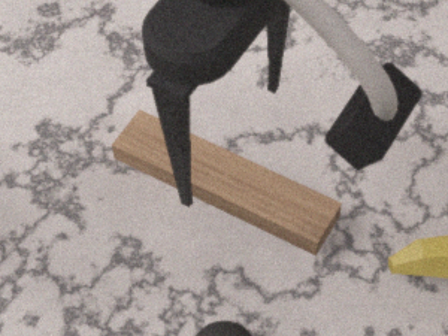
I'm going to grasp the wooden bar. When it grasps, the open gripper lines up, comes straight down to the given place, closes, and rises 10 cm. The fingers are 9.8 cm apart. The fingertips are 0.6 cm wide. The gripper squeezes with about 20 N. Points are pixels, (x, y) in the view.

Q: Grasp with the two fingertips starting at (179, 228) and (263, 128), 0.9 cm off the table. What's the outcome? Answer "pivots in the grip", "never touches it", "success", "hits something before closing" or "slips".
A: success
